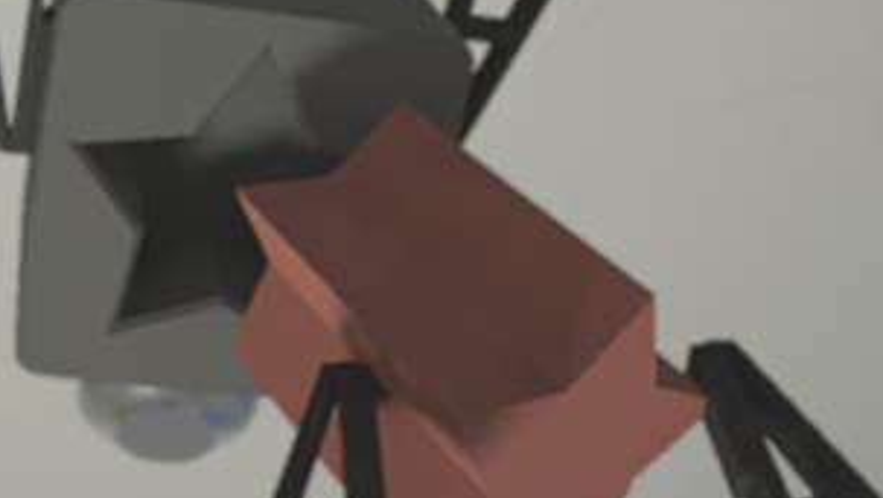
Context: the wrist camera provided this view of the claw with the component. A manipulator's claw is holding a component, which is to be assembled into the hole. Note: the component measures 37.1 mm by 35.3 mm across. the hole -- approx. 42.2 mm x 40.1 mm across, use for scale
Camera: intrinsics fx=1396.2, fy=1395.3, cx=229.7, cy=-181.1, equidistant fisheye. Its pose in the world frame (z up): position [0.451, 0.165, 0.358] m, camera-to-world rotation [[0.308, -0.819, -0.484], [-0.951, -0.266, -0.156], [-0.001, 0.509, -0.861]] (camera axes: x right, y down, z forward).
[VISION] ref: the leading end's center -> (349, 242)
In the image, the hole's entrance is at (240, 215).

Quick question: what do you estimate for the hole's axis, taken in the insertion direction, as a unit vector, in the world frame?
[-0.37, 0.00, -0.93]
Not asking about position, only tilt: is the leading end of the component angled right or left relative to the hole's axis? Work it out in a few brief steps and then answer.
Leading end at (349, 242)
30 mm back along its center line: (484, 374)
If it were straight, that would be at (404, 370)
The difference has a component of 77.0 px right
At about 9.51 px/mm, that's 77.0 / 9.51 = 8.1 mm
Its back end leans asin(8.1 / 30) = 16° that way, so its leading end points left
So: Left
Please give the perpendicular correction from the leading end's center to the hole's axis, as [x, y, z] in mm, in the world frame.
[-2.0, 12.6, 0.8]
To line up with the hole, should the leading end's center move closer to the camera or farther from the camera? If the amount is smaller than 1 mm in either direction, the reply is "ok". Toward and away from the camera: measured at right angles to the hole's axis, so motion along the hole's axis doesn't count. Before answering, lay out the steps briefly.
Leading end at (349, 242), hole at (240, 215)
Gap along the axis ≈ 6.2 mm
Pushed straight in, it lands at (339, 220)
Its miss has a component of 37.8 px farther from the camera
Scale that way ≈ 6.95 px/mm
Offset = 37.8 / 6.95 = 5.4 mm
So: Closer
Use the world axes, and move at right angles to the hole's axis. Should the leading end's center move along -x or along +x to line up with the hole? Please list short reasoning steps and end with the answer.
Move right ≈ -11.6 mm, along [0.53, -0.82, -0.21]
Move farther from the camera ≈ -5.4 mm, along [-0.76, -0.57, 0.30]
x: -11.6 × 0.53 + -5.4 × -0.76 = -2.0 mm
So: -x
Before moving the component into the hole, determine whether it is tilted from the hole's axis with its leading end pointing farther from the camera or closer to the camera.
Closer
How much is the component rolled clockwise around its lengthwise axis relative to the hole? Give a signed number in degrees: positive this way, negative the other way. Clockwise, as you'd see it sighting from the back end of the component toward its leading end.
+8
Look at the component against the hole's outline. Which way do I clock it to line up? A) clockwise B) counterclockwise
B
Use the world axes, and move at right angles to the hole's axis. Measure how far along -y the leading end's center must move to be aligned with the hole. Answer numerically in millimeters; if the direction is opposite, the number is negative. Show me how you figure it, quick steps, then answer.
Move right ≈ -11.6 mm, along [0.53, -0.82, -0.21]
Move farther from the camera ≈ -5.4 mm, along [-0.76, -0.57, 0.30]
y: -11.6 × -0.82 + -5.4 × -0.57 = 12.6 mm
So: -12.6
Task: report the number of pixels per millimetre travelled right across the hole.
8.0
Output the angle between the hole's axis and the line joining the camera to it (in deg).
27 degrees
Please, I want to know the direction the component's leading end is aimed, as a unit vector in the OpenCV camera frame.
[-0.42, -0.24, 0.88]
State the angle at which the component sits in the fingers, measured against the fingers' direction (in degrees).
26 degrees
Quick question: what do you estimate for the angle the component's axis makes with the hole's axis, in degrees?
19 degrees
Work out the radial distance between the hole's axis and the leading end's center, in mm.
12.8 mm
